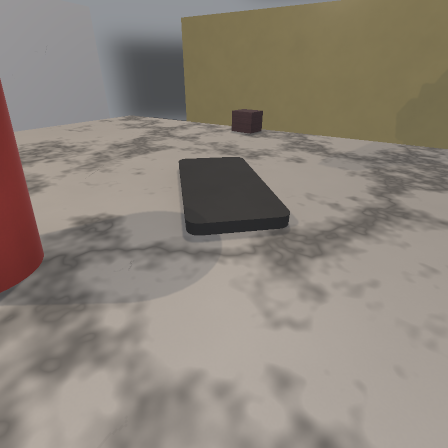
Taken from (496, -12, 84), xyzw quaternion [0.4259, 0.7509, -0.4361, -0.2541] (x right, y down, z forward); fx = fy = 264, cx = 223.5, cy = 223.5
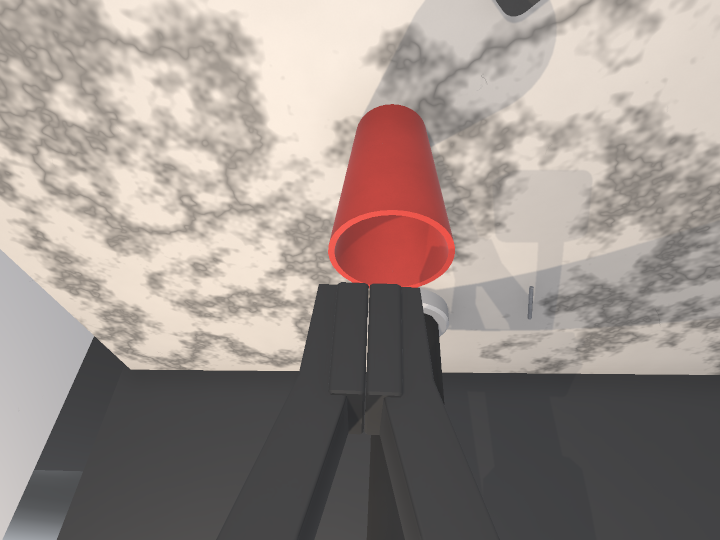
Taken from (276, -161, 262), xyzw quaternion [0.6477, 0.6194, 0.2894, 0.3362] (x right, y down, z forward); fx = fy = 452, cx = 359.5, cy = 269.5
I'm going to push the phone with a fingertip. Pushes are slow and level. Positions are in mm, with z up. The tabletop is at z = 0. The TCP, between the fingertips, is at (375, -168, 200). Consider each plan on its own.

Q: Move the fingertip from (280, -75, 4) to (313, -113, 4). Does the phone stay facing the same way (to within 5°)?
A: Yes

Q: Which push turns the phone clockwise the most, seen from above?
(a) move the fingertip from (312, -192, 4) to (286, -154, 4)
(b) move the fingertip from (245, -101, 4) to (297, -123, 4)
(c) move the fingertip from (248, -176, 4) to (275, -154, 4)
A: (a)

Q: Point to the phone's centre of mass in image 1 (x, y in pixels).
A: (221, 185)

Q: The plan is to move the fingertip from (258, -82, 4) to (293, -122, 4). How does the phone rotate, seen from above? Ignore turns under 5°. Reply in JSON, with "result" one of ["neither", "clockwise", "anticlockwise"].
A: {"result": "anticlockwise"}

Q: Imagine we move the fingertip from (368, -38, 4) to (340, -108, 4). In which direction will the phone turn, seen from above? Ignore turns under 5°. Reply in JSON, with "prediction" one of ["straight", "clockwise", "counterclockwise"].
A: {"prediction": "clockwise"}

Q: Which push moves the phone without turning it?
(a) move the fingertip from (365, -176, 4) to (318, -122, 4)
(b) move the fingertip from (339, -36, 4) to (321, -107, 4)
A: (a)
